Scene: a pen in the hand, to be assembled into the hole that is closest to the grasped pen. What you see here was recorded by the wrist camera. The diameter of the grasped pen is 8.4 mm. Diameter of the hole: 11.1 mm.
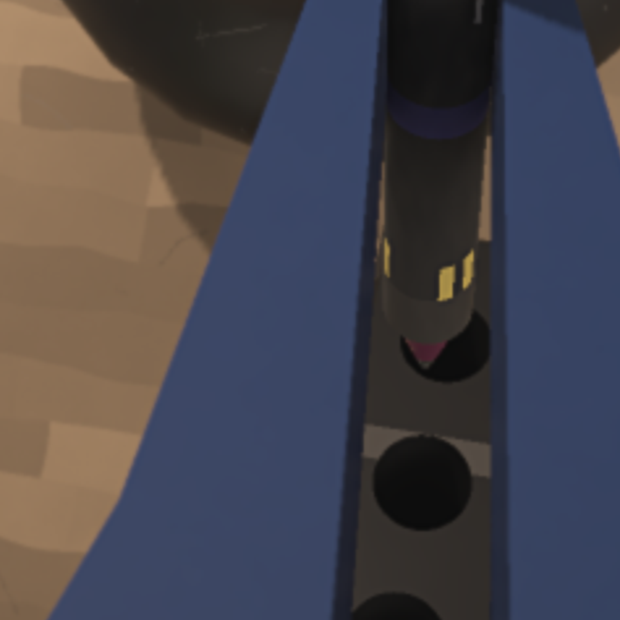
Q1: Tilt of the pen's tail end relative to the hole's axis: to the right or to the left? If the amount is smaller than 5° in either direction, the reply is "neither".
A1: neither
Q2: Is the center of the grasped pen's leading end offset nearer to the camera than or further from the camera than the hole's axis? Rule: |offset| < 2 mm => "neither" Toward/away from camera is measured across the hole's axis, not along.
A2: Nearer
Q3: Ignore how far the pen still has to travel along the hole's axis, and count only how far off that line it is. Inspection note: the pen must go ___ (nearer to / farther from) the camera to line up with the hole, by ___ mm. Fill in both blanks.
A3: Farther from, 2 mm
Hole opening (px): (422,481)
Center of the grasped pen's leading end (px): (425,364)
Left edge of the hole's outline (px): (372,479)
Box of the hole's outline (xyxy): [372, 434, 472, 530]
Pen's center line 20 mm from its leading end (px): (430,243)
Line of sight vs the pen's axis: 31°
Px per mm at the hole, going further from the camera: 8.7
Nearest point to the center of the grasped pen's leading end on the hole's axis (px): (427,342)
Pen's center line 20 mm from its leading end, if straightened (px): (429,241)
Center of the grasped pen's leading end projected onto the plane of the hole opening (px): (420,502)
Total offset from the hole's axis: 2 mm
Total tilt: 1°
